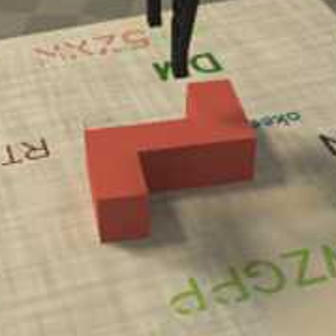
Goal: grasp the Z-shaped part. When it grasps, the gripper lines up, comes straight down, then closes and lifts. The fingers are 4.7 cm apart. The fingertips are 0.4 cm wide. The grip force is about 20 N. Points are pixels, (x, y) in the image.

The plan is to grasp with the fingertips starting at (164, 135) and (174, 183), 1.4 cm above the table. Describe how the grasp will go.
It's held firmly, and lifts cleanly.
